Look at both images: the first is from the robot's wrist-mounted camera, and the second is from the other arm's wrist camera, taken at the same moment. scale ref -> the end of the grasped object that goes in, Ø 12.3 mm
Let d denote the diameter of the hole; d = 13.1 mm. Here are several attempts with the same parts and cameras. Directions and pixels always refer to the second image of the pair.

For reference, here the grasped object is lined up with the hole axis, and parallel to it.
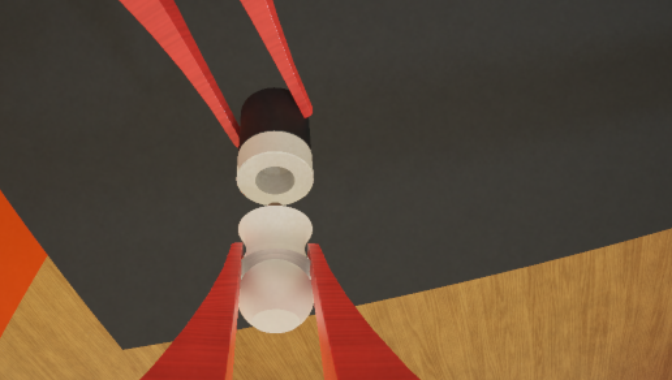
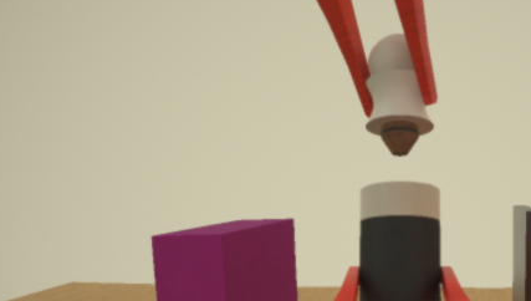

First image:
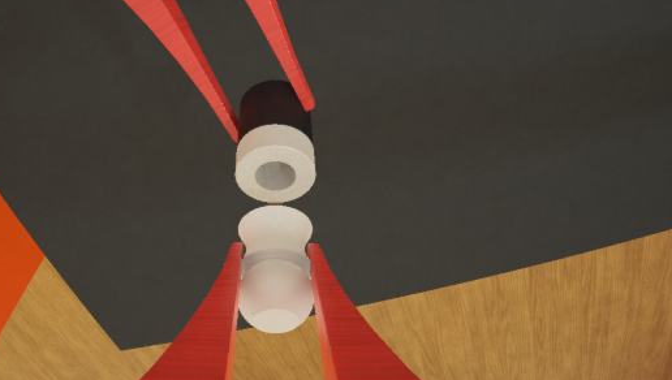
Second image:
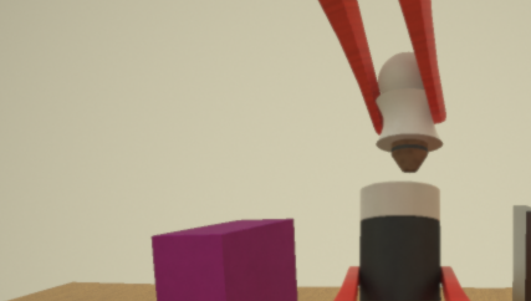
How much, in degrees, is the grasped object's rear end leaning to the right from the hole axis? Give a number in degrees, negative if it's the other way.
0.0

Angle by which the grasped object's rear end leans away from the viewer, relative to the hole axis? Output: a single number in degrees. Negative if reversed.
0.0

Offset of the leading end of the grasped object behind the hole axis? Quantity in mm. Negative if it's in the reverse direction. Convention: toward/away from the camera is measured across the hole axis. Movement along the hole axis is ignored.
5.4

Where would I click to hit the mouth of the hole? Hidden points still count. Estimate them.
(400, 190)

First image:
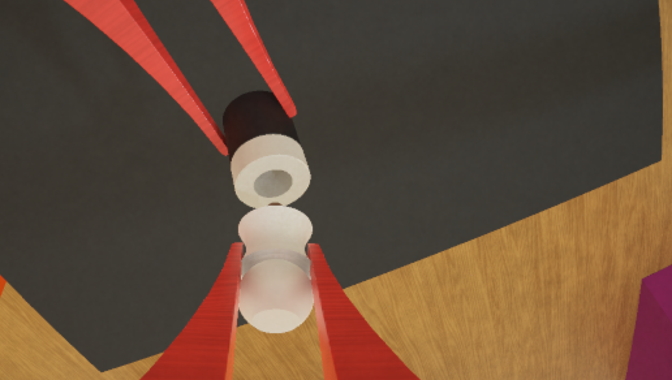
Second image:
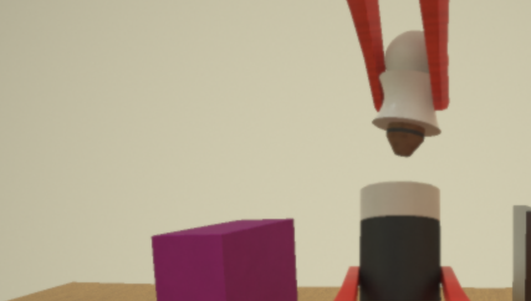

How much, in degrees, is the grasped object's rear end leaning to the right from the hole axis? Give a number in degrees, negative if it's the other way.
8.7

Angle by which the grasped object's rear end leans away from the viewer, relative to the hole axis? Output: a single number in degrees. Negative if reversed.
-5.6

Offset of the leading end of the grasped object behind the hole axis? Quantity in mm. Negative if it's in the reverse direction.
-1.5

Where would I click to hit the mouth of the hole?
(400, 190)

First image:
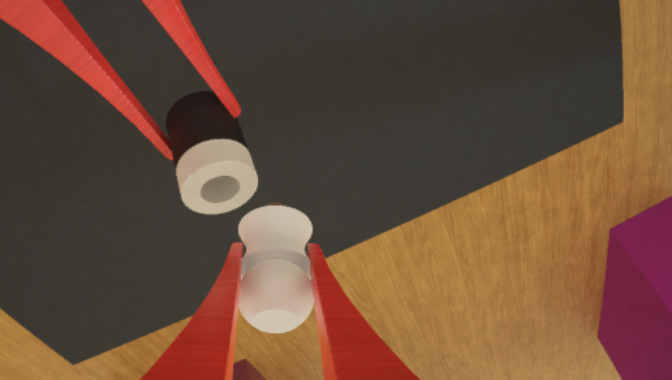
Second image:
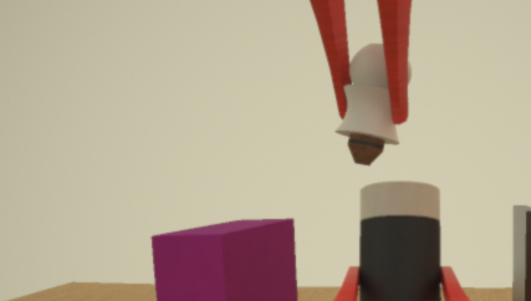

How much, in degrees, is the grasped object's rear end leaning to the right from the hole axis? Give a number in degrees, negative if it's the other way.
10.7

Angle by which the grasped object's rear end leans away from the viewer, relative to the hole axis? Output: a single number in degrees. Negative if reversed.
-11.9

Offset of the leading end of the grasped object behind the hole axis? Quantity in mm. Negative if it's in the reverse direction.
8.8

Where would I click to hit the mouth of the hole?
(400, 190)

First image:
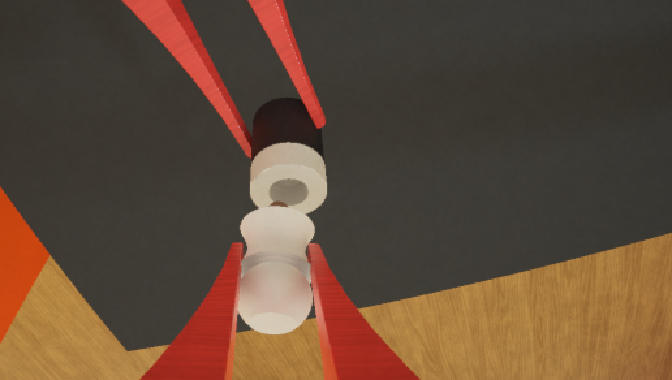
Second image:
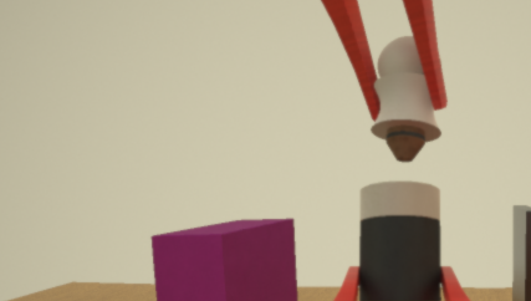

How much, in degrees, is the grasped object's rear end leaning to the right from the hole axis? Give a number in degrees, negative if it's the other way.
3.4

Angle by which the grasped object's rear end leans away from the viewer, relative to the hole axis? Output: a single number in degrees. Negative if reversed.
0.7

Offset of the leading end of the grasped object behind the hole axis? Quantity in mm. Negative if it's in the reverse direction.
-4.2

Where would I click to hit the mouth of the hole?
(400, 190)
